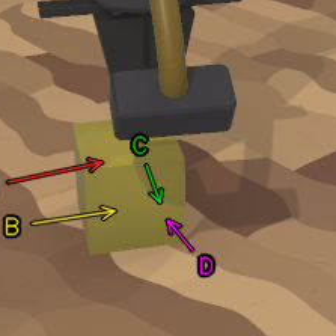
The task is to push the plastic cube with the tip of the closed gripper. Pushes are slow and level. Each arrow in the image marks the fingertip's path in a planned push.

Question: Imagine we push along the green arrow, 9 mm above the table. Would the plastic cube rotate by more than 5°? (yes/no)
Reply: yes
